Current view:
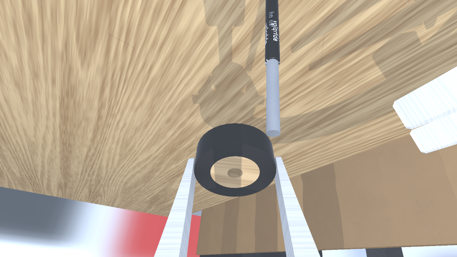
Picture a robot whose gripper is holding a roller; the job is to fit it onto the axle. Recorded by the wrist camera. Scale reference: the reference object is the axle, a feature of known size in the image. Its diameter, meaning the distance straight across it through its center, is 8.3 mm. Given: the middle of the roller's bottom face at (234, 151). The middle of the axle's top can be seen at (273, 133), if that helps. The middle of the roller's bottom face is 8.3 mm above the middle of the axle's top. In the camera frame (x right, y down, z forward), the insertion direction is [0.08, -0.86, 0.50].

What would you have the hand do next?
Swing the roller's rear end 5.2 degrees to the left and 18.5 degrees further from the camera, pivoting on its leading end. Shift the roller 23 mm to the right and 9 mm nearer to the camera. Then push it straight on.
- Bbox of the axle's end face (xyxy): [266, 130, 280, 136]
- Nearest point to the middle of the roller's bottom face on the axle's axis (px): (273, 146)
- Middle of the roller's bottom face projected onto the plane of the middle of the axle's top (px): (235, 139)
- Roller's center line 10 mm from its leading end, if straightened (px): (233, 166)
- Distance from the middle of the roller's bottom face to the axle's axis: 24 mm
